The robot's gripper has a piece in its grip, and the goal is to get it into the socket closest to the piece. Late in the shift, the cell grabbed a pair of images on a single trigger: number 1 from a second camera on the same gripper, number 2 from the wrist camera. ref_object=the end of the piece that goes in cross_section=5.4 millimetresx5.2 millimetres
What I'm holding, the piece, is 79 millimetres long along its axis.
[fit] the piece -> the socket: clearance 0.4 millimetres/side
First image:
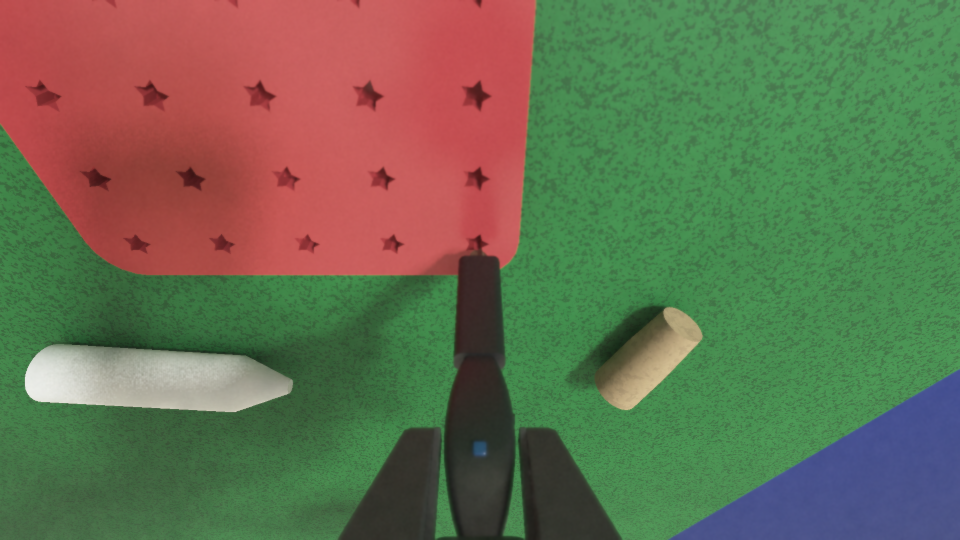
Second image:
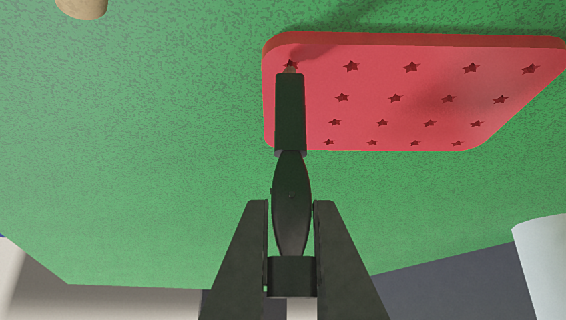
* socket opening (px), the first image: (476, 244)
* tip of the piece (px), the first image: (479, 252)
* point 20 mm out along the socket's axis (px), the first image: (475, 295)
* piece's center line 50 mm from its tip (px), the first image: (479, 424)
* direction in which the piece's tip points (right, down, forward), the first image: [0.00, -0.65, 0.76]
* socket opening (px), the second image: (291, 65)
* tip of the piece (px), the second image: (289, 67)
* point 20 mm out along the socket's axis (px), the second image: (292, 109)
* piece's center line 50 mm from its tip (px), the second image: (291, 194)
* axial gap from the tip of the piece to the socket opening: 2.1 mm
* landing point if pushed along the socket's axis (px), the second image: (289, 63)
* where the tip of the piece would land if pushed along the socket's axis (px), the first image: (479, 247)
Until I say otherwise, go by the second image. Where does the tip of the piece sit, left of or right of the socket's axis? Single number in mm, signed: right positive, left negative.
-0.7
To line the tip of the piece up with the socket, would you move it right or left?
right
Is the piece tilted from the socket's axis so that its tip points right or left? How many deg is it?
0°
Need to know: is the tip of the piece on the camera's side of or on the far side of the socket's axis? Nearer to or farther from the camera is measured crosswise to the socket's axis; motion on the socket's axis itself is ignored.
camera's side
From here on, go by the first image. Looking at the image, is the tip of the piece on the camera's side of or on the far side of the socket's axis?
far side
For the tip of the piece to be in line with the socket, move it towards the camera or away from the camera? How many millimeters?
towards, 1.1 mm
